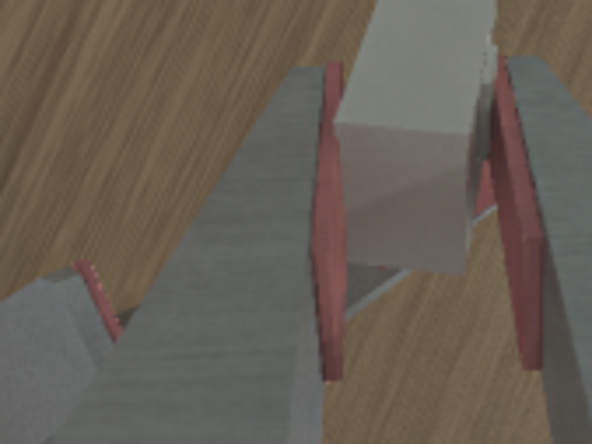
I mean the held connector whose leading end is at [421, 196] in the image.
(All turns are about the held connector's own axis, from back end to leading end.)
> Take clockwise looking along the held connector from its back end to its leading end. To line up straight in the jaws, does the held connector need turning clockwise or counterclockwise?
Counterclockwise
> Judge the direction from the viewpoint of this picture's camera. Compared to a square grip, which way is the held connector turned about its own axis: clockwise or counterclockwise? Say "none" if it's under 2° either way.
Clockwise
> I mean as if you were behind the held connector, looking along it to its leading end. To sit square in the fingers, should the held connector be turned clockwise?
No
